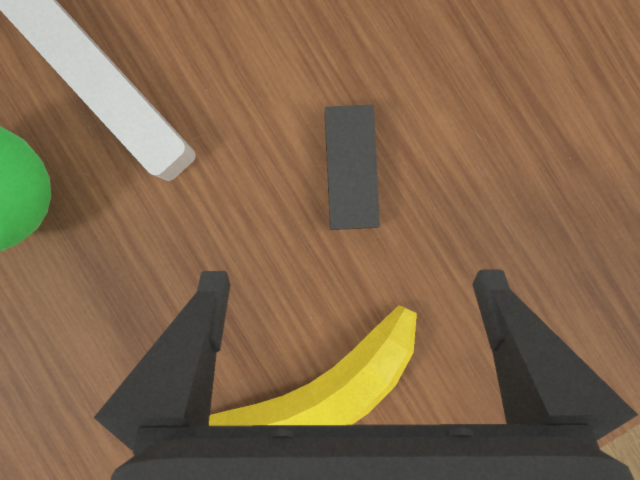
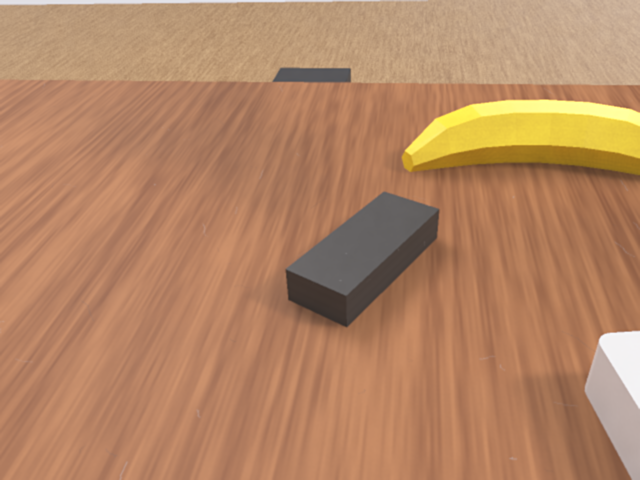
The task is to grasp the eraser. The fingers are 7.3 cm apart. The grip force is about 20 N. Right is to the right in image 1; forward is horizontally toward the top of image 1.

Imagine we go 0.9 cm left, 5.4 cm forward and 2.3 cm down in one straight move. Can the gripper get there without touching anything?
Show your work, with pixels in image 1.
Path of the gripper's tip: (352, 277) to (321, 117)
Height above the table: 8.6 cm to 6.4 cm
Nothing is in the way.
Answer: Yes.
